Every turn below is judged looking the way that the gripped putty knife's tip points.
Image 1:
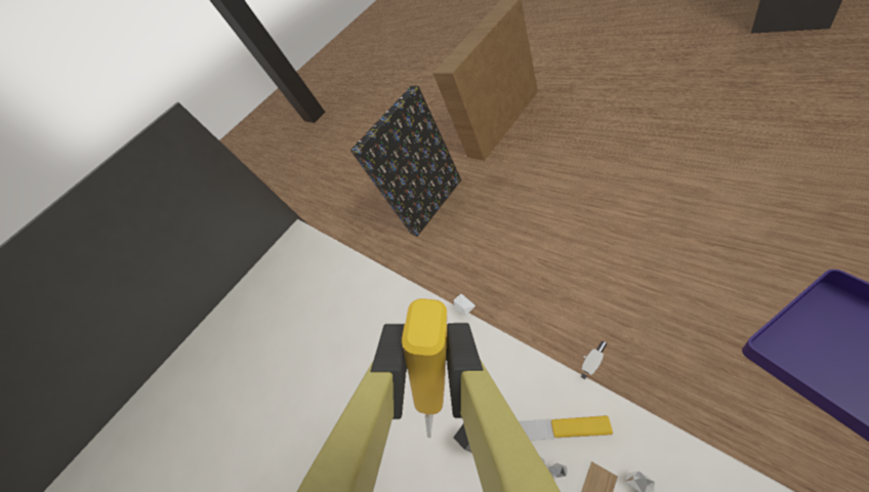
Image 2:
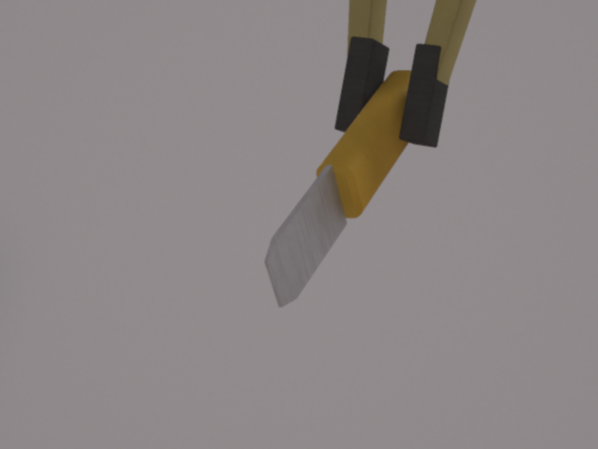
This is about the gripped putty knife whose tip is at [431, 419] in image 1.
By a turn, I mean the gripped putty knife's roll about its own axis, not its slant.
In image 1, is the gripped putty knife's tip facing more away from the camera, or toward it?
Away
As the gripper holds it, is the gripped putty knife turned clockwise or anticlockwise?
Clockwise
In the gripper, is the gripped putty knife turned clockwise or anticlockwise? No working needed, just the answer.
Clockwise
